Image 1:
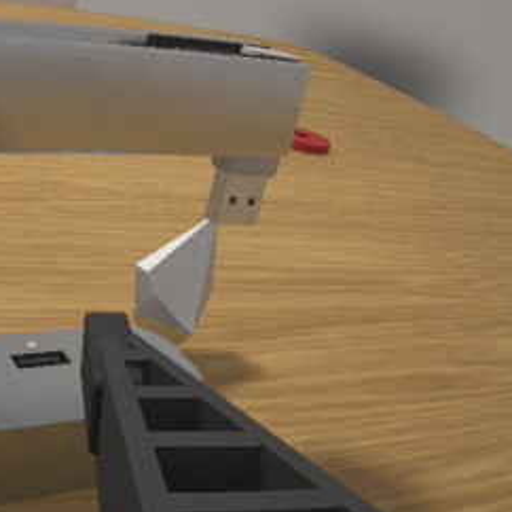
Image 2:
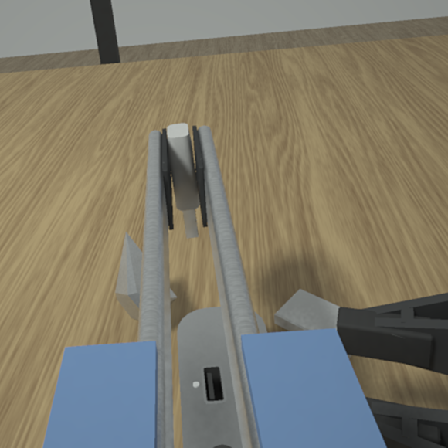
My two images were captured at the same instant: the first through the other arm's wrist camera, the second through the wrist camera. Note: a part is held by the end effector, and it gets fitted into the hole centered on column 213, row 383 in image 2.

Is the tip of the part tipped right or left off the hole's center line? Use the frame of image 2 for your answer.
right
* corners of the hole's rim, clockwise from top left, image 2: (203, 367), (219, 366), (224, 400), (206, 401)
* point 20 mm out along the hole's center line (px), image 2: (208, 336)
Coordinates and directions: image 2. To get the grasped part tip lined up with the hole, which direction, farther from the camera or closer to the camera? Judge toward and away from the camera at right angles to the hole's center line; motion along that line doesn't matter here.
closer
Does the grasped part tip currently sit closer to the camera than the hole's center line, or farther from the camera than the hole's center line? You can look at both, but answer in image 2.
farther
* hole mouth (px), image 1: (40, 359)
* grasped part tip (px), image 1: (229, 221)
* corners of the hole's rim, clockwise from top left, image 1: (8, 355), (62, 350), (72, 363), (17, 369)
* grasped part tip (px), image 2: (191, 229)
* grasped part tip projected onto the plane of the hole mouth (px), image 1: (196, 338)
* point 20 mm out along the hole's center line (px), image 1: (56, 277)
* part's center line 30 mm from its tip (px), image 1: (263, 91)
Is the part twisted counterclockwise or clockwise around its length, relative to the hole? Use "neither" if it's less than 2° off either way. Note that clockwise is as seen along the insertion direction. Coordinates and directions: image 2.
neither
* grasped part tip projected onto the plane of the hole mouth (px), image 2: (198, 295)
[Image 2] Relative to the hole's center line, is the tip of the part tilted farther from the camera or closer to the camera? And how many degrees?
closer, 2°
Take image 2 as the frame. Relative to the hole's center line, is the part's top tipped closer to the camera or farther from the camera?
farther
